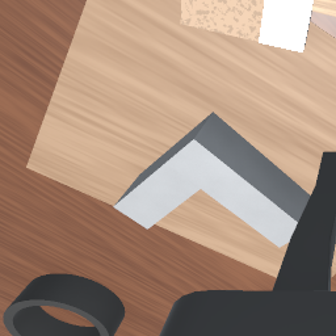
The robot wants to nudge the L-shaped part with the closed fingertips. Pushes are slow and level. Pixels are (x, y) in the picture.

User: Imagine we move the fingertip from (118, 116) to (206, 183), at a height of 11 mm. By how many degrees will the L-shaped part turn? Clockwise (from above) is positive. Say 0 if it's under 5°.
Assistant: -14
